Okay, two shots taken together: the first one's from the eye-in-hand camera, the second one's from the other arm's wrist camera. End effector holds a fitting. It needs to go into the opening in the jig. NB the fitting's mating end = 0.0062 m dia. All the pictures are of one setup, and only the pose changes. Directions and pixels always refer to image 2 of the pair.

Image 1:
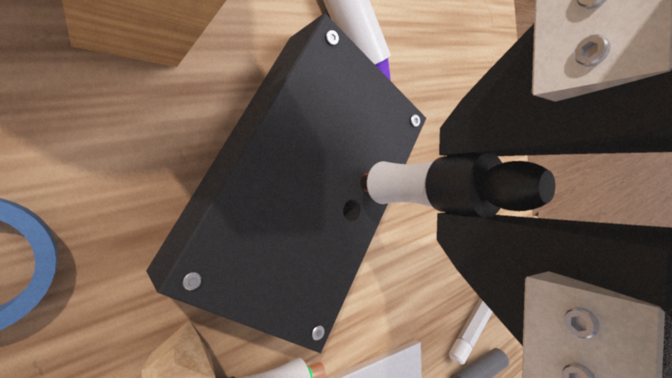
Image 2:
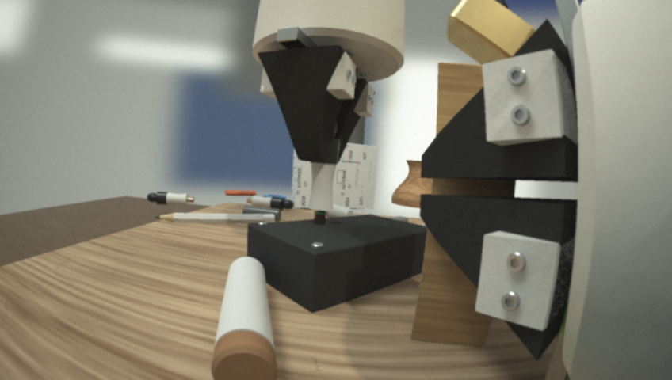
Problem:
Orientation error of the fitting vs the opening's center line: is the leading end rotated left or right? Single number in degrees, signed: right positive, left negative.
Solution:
0
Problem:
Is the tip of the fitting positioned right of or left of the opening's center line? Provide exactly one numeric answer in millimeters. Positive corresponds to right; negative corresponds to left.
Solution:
-9
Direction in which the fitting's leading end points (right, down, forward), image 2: [-0.07, 0.99, 0.08]

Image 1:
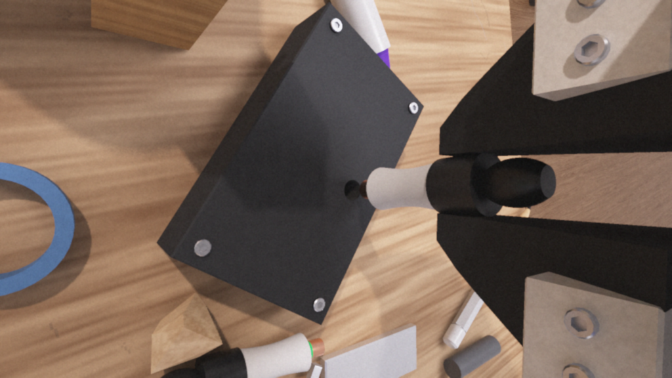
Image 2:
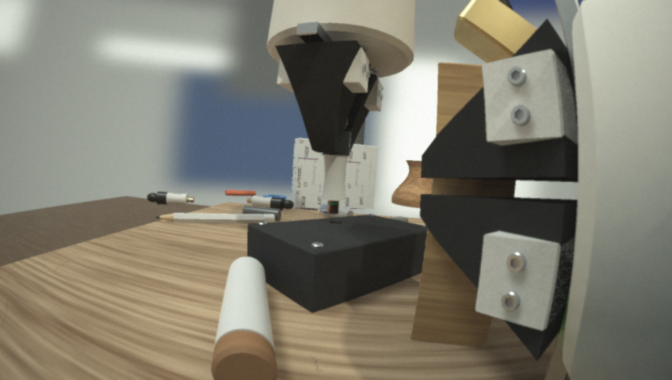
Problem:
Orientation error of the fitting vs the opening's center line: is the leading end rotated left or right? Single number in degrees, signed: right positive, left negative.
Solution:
1
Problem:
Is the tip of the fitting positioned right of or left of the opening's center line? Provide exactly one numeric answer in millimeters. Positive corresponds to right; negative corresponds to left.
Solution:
-2
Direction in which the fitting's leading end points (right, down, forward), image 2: [-0.05, 0.99, 0.14]

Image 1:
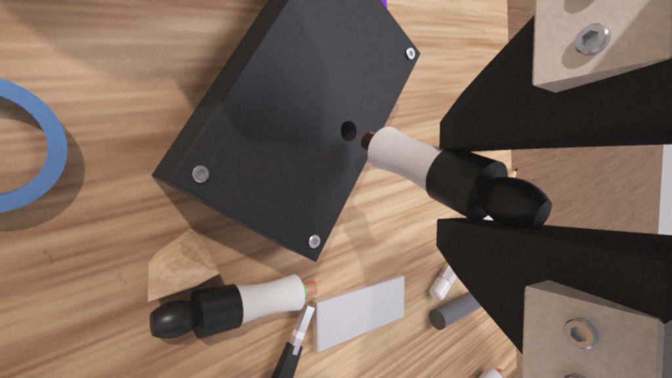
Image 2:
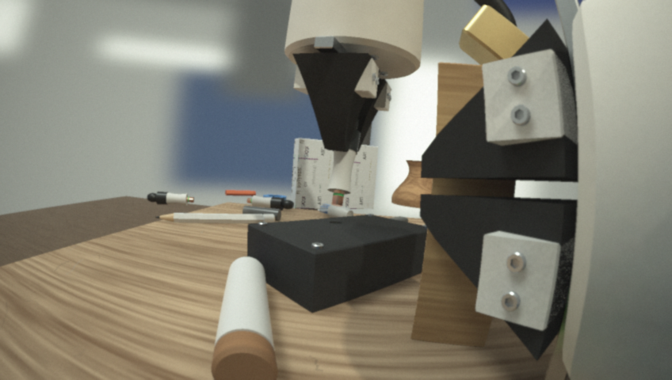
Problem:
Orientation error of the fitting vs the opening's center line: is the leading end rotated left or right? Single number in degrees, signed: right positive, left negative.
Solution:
-4
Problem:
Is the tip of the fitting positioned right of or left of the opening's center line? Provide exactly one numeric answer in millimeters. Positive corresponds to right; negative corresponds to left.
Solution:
0
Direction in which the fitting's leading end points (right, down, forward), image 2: [-0.15, 0.97, -0.20]
